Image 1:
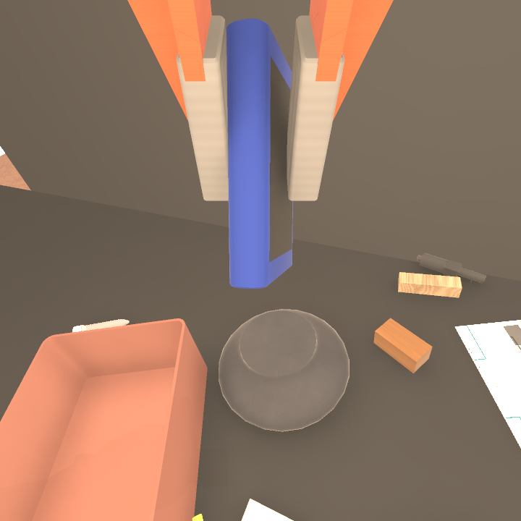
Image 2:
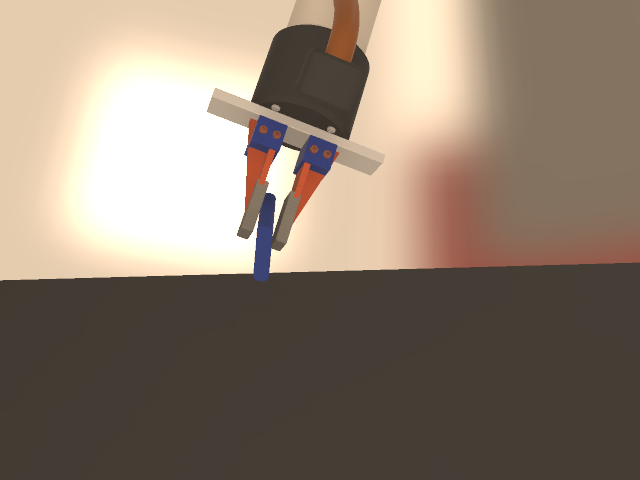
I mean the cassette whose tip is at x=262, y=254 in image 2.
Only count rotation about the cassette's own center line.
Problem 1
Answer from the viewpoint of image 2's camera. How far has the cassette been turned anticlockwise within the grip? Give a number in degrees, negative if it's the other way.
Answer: 16.3

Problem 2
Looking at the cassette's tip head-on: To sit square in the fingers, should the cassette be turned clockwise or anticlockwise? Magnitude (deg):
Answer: 16.3° clockwise

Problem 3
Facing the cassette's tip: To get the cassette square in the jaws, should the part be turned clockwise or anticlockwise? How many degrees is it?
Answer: 16.3° clockwise

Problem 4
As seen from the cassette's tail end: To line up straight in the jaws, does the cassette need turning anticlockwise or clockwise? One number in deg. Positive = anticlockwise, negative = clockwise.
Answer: 16.3
